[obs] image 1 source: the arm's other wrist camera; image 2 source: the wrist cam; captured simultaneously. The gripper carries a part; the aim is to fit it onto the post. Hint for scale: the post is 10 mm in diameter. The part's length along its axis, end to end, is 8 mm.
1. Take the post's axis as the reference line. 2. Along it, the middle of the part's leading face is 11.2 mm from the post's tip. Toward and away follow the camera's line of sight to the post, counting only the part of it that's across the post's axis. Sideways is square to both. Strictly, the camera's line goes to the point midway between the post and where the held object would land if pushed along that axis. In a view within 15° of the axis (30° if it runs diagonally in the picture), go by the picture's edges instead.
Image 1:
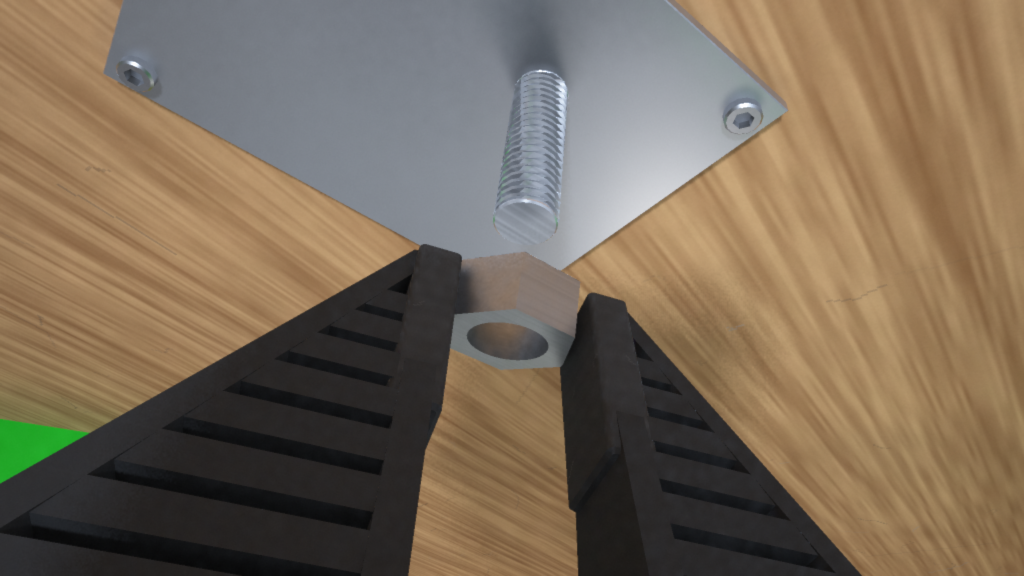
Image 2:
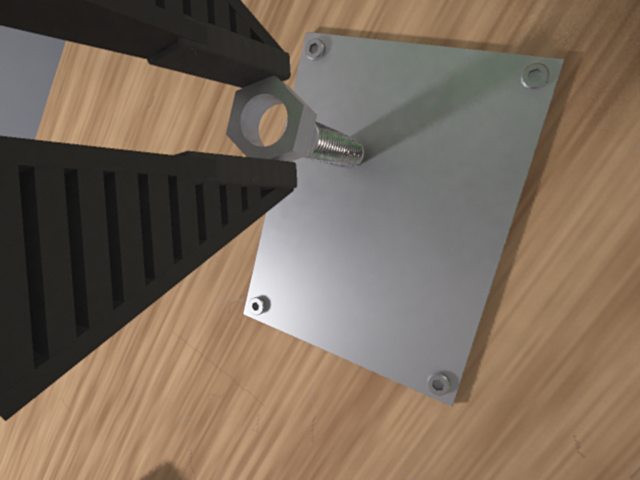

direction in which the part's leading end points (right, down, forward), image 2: [0.32, -0.05, 0.95]
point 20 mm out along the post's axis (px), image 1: [511, 337]
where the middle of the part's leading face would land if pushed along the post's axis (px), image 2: [303, 136]
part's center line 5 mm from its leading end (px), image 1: [511, 318]
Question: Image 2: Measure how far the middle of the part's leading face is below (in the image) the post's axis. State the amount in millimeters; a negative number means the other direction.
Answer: -0.3
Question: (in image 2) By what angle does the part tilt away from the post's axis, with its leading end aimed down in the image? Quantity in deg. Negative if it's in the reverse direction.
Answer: 3
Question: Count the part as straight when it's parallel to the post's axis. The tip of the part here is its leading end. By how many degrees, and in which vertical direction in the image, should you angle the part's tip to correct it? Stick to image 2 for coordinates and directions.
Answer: 3° up
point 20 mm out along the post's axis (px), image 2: [255, 121]
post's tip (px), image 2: [301, 136]
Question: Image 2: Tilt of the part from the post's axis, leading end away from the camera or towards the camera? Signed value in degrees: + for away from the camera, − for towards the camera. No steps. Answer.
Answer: 7
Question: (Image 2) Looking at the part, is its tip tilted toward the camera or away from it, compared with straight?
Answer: away
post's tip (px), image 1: [525, 224]
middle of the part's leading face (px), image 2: [280, 128]
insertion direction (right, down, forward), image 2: [0.44, -0.05, 0.90]
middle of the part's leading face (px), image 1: [516, 286]
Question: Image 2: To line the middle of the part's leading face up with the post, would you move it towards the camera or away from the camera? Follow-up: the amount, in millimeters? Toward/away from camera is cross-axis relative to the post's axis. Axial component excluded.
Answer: 0.6 mm away
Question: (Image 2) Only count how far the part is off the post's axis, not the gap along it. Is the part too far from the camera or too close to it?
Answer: Too close to the camera, by 0.6 mm.
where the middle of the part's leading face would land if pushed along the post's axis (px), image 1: [523, 227]
